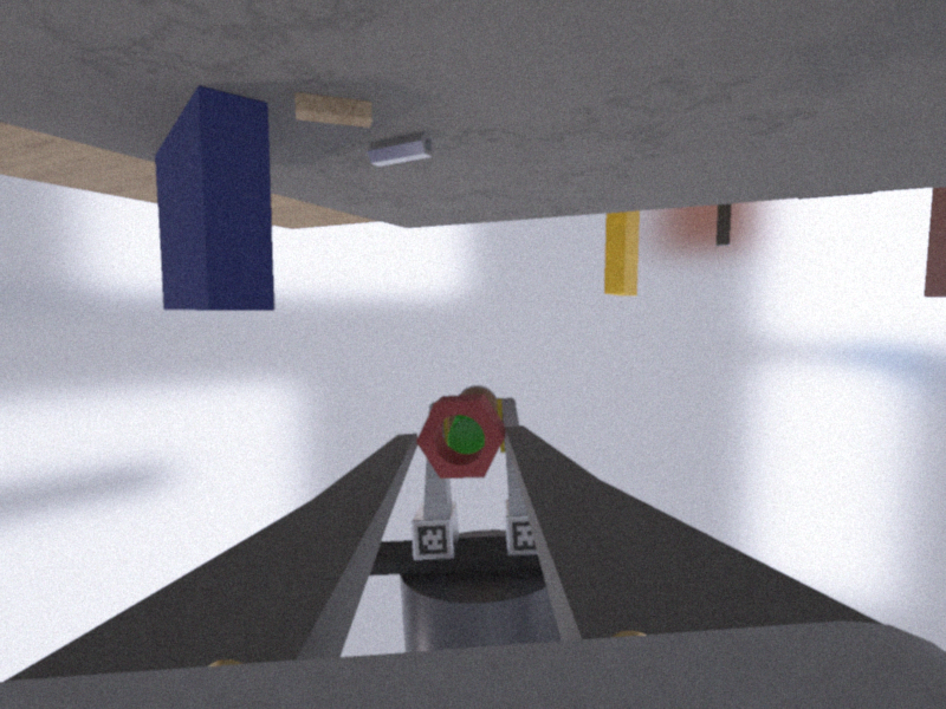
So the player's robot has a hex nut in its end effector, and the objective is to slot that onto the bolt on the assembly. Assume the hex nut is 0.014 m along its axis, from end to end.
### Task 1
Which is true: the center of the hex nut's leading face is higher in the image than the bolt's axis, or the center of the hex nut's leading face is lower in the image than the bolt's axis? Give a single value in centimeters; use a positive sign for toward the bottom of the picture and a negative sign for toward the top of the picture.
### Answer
-0.5

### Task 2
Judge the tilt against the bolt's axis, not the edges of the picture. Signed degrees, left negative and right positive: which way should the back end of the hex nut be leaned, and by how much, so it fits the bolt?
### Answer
+5°

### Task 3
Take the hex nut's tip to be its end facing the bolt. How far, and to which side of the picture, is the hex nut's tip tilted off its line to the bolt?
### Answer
5° to the right
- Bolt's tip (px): (468, 440)
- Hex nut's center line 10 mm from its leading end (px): (461, 437)
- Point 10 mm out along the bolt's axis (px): (466, 448)
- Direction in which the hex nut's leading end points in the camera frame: [0.14, -0.09, 0.99]
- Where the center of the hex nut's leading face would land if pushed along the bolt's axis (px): (466, 426)
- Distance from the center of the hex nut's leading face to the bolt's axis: 0.5 cm
